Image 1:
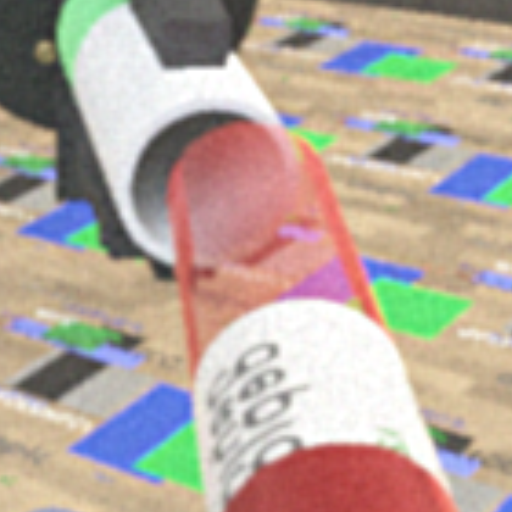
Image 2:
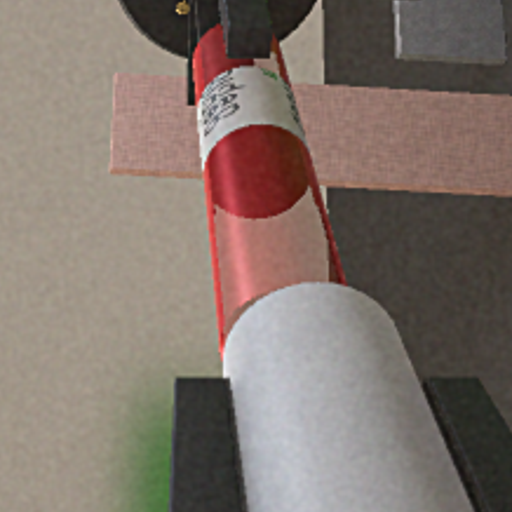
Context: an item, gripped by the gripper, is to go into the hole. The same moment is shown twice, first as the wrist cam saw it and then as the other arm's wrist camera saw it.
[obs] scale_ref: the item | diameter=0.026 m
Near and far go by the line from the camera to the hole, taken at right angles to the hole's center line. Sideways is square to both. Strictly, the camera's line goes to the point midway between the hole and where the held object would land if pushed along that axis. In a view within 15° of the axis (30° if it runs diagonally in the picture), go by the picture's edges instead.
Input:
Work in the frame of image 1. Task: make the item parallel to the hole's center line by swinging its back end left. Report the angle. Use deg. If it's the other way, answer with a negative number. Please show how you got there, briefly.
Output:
Tip at (247, 196)
50 mm back along its center line: (284, 341)
If it were straight, that would be at (330, 340)
The difference has a component of 40.9 px left
At about 7.64 px/mm, that's 40.9 / 7.64 = 5.4 mm
Its back end leans asin(5.4 / 50) = 6° that way, so its tip points right
Final answer: -6
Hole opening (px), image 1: (208, 184)
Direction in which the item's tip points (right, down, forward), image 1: [0.02, -0.44, 0.90]
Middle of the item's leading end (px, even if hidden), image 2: (290, 346)
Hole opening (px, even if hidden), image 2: (311, 360)
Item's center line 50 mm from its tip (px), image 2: (263, 204)
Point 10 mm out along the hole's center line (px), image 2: (303, 329)
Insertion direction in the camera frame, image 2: [0.00, 0.43, -0.90]
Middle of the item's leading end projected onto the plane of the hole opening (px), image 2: (298, 380)
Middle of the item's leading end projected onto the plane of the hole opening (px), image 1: (233, 171)

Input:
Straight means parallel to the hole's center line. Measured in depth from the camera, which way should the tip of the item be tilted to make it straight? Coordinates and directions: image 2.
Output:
Toward the camera

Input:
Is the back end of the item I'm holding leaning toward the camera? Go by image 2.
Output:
Yes.
